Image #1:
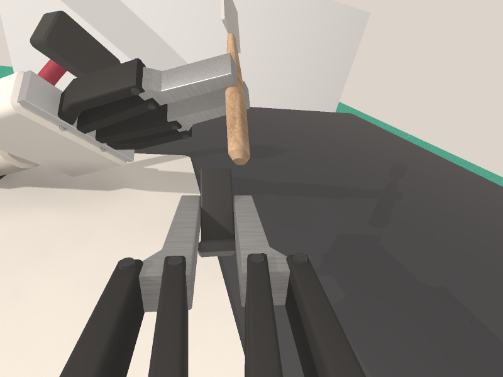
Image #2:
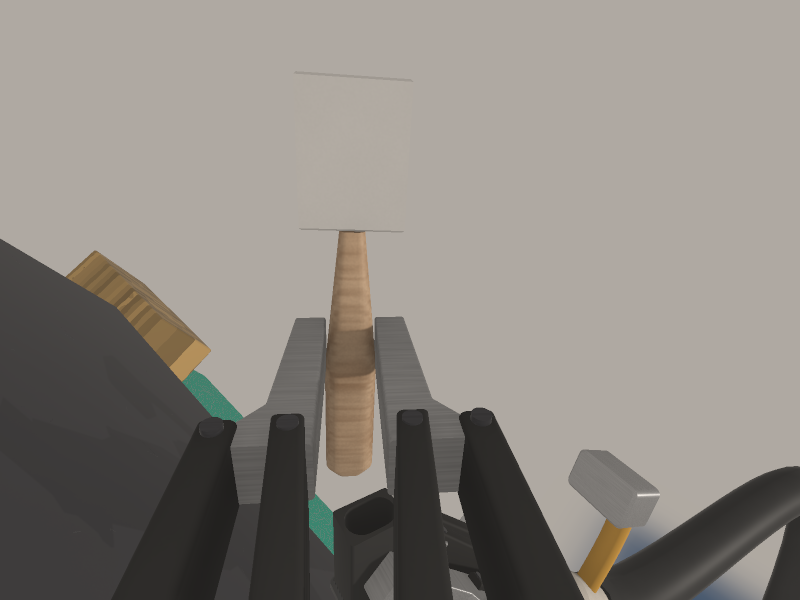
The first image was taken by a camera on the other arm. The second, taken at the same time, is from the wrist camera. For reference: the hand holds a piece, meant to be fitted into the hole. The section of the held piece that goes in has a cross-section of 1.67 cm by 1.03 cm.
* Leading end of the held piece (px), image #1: (239, 161)
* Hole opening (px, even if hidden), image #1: (215, 176)
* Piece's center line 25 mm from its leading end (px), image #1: (237, 123)
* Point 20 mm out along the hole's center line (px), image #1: (213, 143)
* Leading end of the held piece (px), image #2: (349, 469)
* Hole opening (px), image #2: (370, 515)
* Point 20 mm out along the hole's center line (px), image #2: (371, 472)
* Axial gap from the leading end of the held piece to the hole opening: 9.4 mm
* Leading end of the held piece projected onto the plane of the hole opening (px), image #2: (349, 488)
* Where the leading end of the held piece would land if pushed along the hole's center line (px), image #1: (240, 177)
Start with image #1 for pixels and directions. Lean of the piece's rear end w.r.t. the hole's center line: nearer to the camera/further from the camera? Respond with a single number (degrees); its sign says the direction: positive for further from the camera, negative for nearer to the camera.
-1
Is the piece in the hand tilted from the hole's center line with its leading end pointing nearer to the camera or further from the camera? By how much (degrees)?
Further, 1°
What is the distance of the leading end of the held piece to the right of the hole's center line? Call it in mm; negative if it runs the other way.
14.1
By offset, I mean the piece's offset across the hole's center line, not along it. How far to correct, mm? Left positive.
14.1 mm
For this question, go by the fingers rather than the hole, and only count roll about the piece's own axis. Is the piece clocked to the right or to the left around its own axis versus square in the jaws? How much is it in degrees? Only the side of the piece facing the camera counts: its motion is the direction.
0°
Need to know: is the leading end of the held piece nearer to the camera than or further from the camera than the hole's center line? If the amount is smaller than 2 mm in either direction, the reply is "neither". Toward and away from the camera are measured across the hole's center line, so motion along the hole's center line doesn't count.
Further
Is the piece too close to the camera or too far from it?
Too far
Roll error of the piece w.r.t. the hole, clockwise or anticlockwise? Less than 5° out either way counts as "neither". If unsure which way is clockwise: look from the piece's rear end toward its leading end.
Clockwise
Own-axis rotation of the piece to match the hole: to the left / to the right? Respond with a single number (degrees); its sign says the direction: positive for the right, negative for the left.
26
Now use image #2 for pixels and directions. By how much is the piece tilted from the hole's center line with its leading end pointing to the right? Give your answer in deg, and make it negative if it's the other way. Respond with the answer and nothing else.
-1
